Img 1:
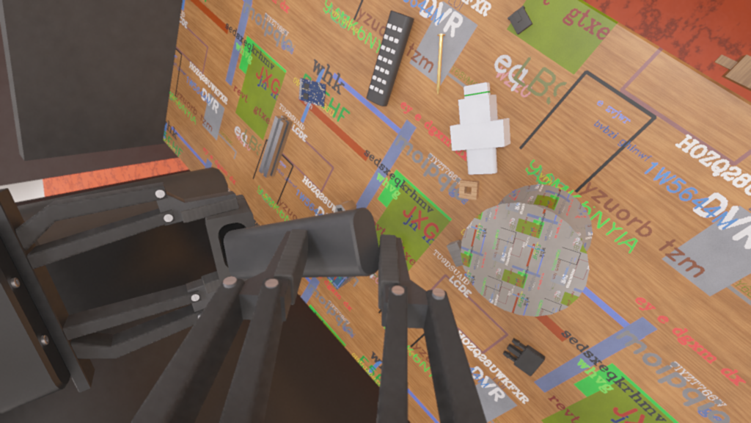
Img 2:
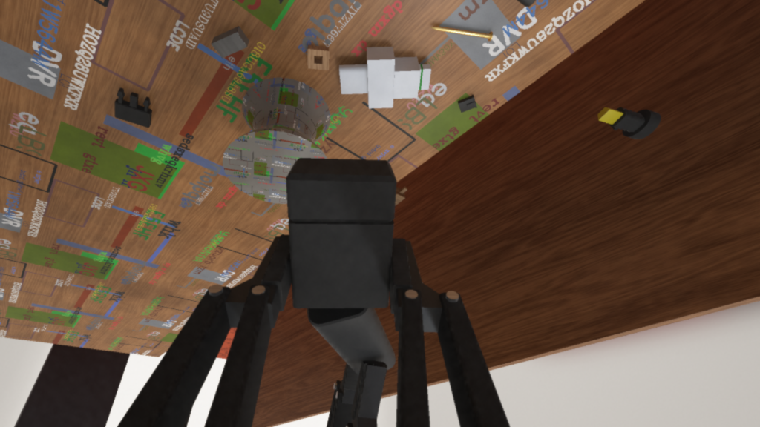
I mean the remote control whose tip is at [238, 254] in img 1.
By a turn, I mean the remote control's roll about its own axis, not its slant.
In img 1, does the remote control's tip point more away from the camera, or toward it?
Away
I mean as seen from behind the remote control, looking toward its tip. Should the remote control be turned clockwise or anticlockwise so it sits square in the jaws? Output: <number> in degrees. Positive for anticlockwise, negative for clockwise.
-21
